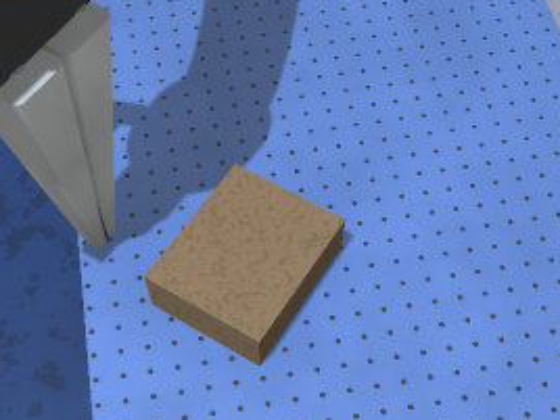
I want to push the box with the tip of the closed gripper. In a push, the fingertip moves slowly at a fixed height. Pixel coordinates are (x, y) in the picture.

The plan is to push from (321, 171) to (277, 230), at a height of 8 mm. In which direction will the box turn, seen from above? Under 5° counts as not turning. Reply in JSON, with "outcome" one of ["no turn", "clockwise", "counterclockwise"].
{"outcome": "no turn"}
